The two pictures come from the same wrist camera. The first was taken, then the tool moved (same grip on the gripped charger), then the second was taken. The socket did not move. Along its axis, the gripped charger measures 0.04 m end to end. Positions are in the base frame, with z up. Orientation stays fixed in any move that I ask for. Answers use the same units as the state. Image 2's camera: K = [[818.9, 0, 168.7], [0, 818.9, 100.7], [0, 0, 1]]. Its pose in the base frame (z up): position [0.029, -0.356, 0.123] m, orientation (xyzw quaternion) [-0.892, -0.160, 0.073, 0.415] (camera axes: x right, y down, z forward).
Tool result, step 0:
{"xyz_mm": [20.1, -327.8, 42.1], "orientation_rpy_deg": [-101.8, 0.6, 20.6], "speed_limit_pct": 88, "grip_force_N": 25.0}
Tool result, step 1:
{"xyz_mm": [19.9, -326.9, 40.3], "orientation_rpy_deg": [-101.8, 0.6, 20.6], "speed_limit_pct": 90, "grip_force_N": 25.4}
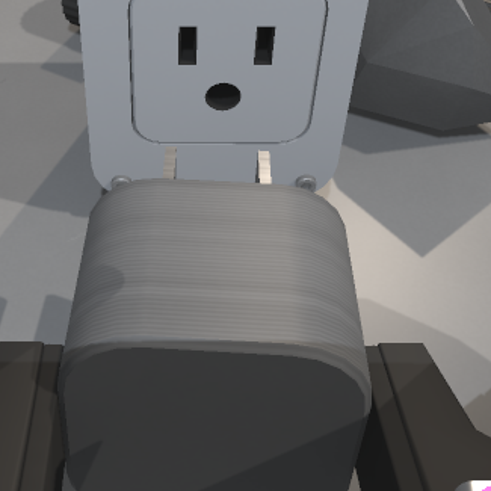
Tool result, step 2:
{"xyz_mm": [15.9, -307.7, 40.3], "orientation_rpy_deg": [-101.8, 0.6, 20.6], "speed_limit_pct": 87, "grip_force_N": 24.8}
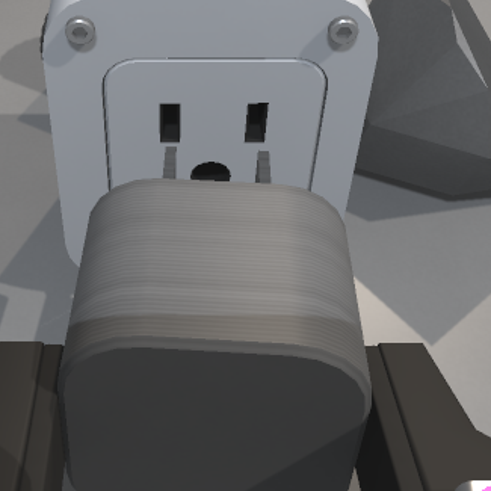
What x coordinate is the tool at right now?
15.9
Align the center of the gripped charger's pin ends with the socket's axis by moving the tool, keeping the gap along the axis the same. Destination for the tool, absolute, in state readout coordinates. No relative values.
[15.9, -307.7, 40.6]
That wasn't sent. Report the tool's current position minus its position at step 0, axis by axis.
[-4.2, 20.1, -1.8]
